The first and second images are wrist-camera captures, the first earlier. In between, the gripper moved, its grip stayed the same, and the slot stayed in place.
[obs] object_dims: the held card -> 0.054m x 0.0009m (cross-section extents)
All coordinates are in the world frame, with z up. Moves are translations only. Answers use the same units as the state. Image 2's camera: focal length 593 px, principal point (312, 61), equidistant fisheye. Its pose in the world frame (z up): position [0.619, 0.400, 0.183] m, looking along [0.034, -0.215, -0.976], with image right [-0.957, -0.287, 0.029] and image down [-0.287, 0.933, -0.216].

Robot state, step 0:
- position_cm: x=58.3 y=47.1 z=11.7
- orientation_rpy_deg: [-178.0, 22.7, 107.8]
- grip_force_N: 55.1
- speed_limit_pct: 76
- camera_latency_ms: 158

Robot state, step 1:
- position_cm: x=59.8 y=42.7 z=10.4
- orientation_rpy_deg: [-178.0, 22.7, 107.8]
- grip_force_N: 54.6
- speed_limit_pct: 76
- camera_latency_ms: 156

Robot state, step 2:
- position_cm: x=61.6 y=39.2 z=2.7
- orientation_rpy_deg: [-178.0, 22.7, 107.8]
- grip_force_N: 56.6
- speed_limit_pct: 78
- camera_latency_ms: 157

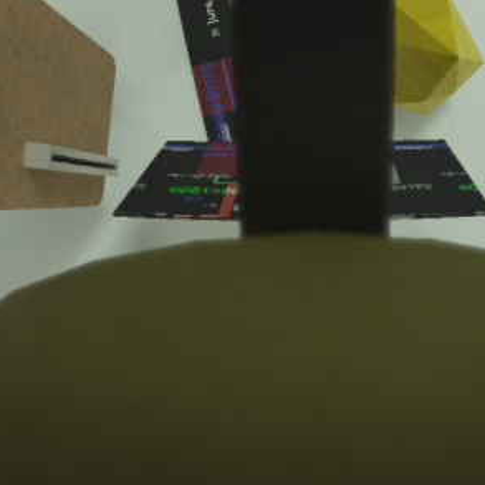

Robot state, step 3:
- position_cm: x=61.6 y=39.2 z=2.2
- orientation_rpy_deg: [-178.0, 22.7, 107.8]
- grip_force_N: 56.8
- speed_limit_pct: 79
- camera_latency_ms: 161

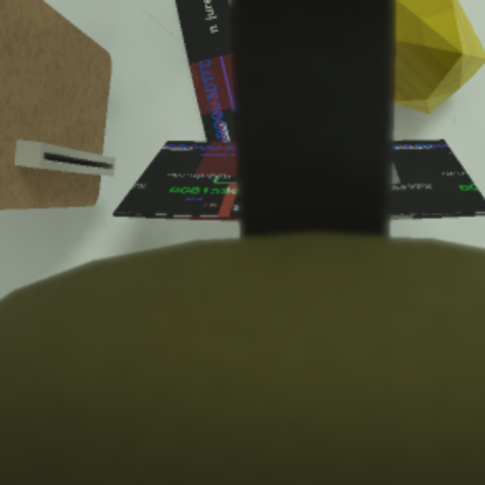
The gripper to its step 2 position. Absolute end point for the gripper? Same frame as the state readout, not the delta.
x=61.6 y=39.2 z=2.7

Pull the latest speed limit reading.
79%
